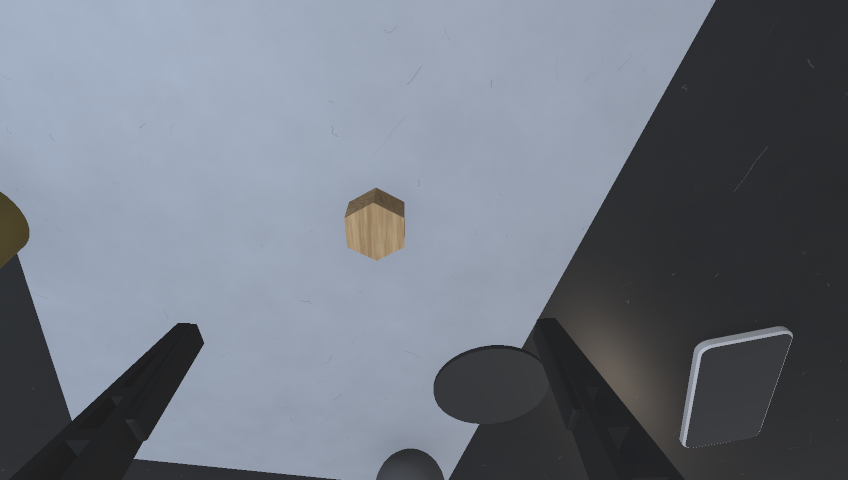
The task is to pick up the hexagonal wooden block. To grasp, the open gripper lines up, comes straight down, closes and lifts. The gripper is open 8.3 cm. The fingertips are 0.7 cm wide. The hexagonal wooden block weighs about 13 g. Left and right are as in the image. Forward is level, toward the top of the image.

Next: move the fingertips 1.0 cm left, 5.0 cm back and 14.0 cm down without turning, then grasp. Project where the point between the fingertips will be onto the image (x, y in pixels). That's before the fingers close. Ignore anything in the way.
(378, 227)

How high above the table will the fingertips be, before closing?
1.1 cm

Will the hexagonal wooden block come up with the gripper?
Yes.

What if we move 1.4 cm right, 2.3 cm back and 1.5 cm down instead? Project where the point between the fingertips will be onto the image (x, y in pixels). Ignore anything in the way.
(424, 346)

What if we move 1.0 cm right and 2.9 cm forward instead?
(408, 228)

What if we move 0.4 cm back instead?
(371, 340)

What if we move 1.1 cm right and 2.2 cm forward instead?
(412, 258)

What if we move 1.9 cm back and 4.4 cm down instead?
(383, 281)

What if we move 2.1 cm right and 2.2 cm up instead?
(463, 405)

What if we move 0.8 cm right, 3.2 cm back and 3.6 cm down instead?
(405, 321)
